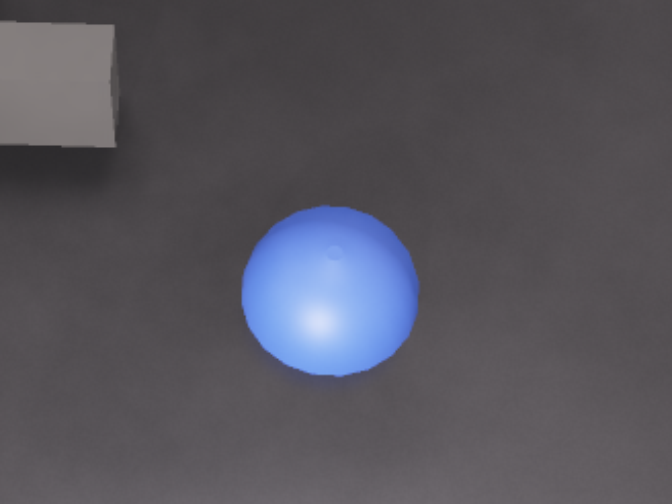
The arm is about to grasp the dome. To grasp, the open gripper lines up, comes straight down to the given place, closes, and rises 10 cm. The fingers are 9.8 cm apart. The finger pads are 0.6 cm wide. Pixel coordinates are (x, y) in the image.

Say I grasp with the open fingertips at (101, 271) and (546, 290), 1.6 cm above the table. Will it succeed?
No
